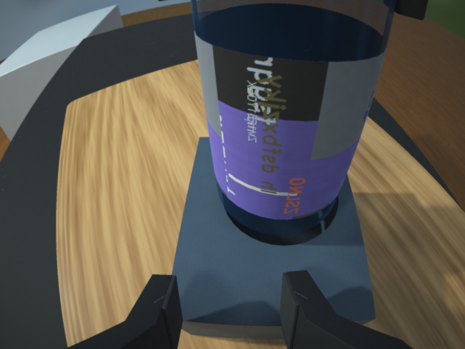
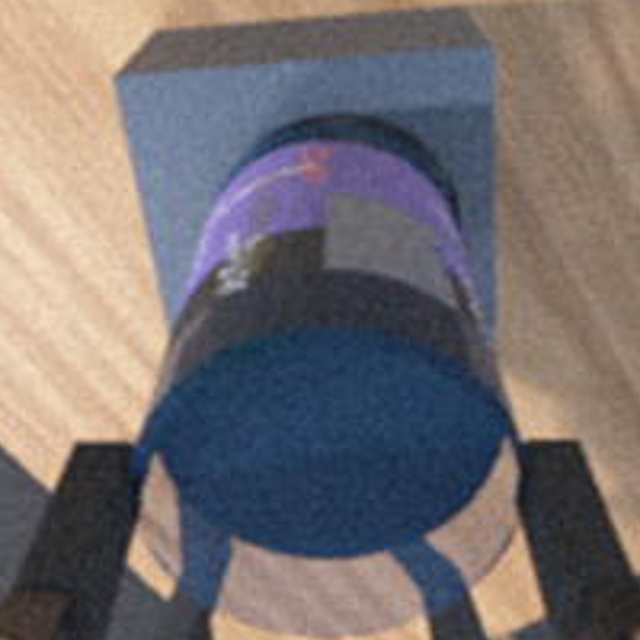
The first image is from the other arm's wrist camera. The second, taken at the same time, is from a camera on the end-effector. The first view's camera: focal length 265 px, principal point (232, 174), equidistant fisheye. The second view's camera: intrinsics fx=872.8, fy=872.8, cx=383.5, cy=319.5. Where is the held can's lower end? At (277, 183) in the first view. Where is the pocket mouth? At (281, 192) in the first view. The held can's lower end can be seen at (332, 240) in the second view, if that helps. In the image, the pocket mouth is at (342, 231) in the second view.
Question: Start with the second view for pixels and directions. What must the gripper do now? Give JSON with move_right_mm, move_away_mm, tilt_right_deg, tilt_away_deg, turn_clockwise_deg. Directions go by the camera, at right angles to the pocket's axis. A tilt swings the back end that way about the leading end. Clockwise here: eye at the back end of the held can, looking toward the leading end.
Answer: {"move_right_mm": 2.6, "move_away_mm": 0.3, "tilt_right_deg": 0, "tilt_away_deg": 0, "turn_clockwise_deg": 0}
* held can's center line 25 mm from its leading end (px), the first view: (281, 147)
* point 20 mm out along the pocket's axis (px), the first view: (284, 166)
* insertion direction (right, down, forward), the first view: [0.05, 0.66, 0.75]
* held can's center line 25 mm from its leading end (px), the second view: (331, 284)
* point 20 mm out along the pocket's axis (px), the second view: (342, 263)
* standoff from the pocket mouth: 6.5 mm
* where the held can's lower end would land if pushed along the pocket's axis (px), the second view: (332, 230)
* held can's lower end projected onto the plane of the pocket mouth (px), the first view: (276, 191)
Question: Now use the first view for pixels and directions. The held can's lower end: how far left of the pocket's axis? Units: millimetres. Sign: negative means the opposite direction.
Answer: 2.6
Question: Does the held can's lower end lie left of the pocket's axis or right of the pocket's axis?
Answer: left
